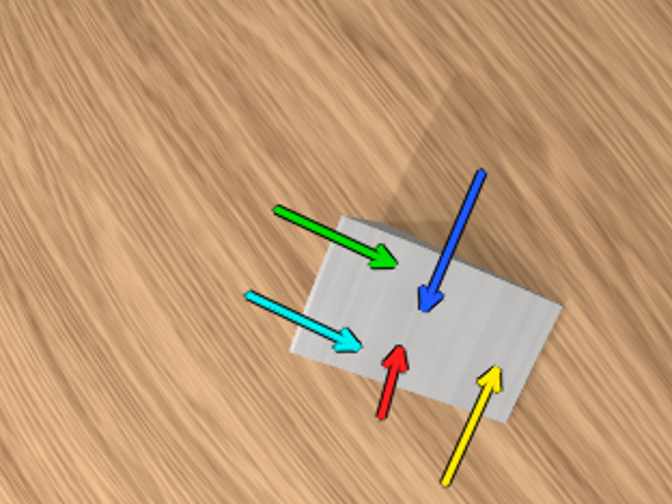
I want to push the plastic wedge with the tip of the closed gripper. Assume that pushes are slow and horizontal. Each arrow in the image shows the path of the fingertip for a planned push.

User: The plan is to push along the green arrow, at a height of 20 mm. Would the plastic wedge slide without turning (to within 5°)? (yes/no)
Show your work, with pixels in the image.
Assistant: The push goes from (277, 209) to (392, 263).
In the image, it goes mostly right.
The center of mass is at (406, 311).
The push's line passes above the center of mass.
Pushing right, above the center of mass, turns it clockwise.
Answer: no
